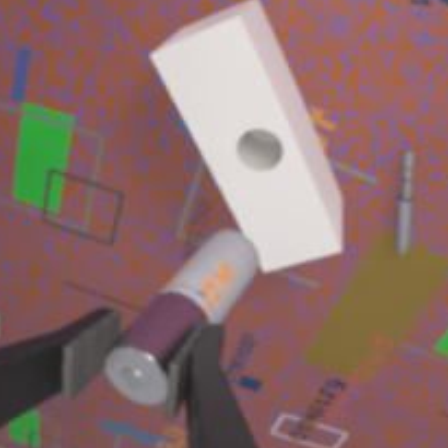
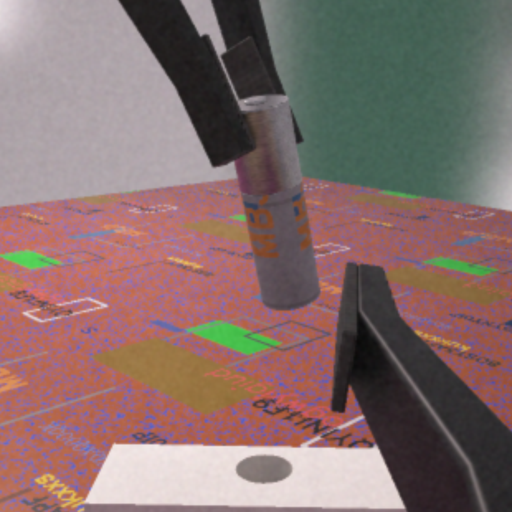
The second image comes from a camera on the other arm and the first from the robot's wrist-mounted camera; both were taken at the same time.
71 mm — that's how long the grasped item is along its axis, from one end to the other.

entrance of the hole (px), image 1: (259, 150)
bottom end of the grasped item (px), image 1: (233, 255)
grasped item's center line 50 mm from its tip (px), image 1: (168, 334)
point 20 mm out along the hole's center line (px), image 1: (253, 169)
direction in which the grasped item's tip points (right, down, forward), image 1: [0.33, -0.56, 0.76]
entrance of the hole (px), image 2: (264, 468)
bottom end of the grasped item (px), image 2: (291, 296)
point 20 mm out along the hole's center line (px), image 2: (264, 420)
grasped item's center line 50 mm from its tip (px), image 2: (266, 162)
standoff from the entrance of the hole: 0.0698 m
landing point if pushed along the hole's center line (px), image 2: (288, 475)
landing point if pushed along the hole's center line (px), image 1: (257, 170)
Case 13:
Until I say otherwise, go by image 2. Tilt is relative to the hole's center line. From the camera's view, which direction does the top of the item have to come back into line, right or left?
Right
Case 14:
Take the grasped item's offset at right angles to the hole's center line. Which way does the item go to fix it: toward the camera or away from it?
Away from the camera, 5.3 mm.
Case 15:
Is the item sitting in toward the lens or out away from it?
in
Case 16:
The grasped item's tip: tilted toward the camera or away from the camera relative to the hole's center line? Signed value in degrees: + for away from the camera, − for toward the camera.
10
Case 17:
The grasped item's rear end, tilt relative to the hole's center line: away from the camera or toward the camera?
toward
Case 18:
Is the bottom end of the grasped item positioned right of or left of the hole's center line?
right
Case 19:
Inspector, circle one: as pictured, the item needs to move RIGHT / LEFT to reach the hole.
Left
